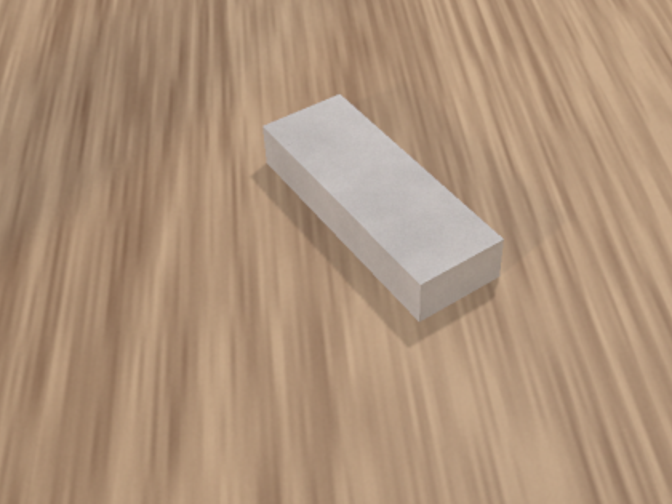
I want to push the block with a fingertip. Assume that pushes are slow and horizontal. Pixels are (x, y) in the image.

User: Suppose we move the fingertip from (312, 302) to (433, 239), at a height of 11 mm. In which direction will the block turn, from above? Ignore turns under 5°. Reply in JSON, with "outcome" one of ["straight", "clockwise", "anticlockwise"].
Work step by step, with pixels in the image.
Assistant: In the image, it goes mostly right.
The center of mass is at (376, 198).
The push's line passes below the center of mass.
Pushing right, below the center of mass, turns it counterclockwise.
Answer: {"outcome": "anticlockwise"}
